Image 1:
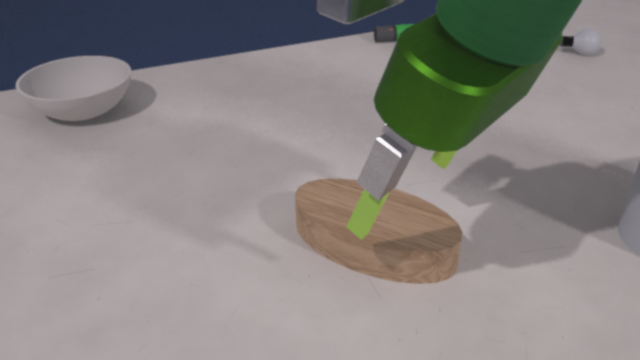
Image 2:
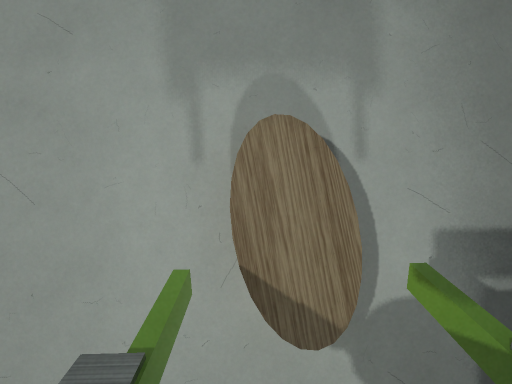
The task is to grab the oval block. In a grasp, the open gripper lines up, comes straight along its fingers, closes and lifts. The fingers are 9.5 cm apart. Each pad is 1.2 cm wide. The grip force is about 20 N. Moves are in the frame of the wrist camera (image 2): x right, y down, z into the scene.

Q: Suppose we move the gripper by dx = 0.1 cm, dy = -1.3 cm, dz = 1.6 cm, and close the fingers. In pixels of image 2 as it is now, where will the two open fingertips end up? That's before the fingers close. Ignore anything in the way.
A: (201, 243) and (390, 237)

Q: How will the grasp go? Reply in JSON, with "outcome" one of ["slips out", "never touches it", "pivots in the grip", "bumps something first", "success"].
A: {"outcome": "never touches it"}
